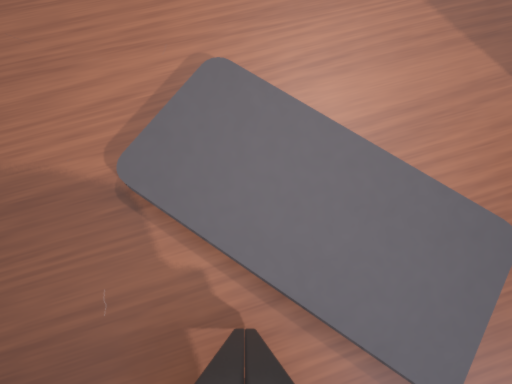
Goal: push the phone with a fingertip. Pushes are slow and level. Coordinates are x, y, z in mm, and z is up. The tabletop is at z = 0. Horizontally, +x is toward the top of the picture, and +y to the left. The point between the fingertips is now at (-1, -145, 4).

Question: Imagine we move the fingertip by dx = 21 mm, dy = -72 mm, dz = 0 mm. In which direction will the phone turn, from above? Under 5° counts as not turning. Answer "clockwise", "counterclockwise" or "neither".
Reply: counterclockwise
